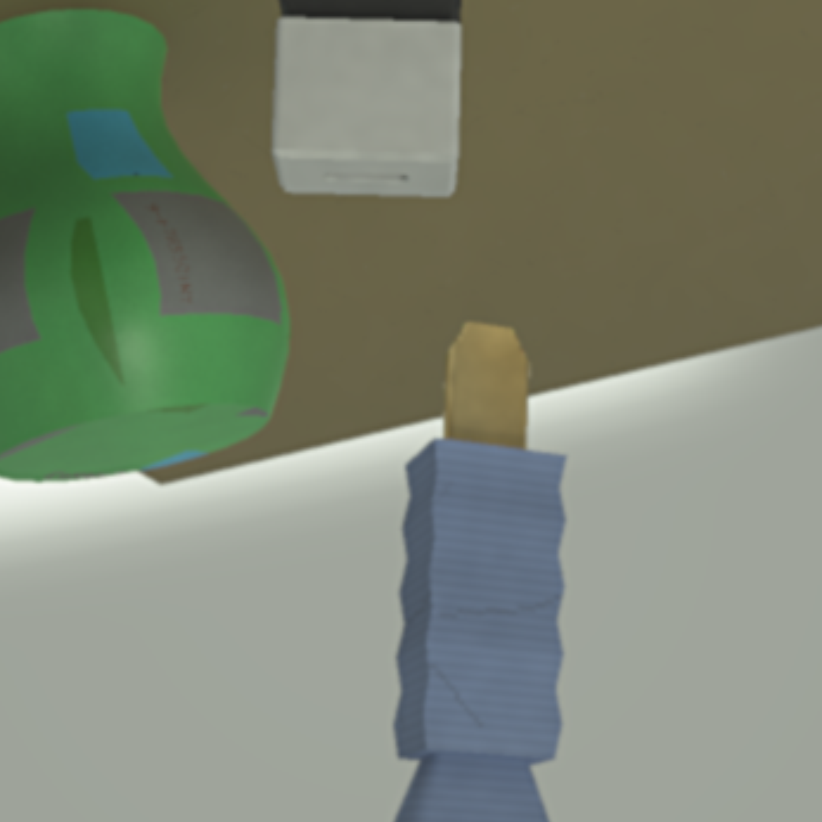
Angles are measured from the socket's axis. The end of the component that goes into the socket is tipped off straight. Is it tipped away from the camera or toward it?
away
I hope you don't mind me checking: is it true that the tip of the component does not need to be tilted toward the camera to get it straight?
No
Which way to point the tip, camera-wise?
Toward the camera.
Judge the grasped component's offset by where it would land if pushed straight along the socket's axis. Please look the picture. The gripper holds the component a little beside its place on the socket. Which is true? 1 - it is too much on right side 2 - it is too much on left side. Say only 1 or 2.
1
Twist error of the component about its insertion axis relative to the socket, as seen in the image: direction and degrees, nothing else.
clockwise 17°
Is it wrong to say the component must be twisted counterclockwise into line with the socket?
No
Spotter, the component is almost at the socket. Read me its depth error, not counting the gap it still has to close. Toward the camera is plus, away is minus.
+11.0 mm
